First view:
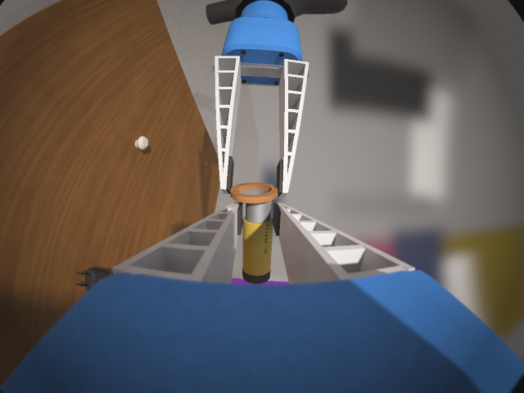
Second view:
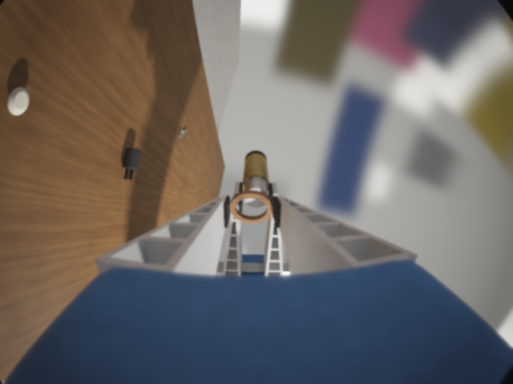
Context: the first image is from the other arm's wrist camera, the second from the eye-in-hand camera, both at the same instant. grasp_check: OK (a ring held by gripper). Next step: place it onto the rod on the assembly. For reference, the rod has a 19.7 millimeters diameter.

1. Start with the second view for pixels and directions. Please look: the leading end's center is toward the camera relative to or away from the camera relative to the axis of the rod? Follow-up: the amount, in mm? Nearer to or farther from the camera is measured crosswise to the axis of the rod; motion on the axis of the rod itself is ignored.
Away, 5.2 mm
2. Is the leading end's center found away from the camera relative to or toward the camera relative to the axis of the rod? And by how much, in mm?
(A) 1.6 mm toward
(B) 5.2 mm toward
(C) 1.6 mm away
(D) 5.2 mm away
D
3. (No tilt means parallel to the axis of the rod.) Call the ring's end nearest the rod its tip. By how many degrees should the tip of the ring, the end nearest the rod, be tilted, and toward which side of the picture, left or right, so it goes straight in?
2° to the left
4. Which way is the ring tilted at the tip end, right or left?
Right
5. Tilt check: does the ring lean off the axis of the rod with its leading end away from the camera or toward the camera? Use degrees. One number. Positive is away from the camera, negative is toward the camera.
-8
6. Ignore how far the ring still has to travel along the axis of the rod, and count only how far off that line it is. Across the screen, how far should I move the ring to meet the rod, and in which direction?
3.5 mm to the right
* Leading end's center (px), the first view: (254, 194)
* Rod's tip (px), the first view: (258, 197)
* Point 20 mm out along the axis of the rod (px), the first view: (259, 171)
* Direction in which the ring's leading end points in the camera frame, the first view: [0.02, 0.94, 0.35]
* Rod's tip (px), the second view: (255, 198)
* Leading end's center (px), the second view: (251, 205)
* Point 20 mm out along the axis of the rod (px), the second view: (256, 214)
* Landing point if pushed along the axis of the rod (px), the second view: (251, 203)
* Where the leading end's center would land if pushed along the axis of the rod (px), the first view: (254, 199)
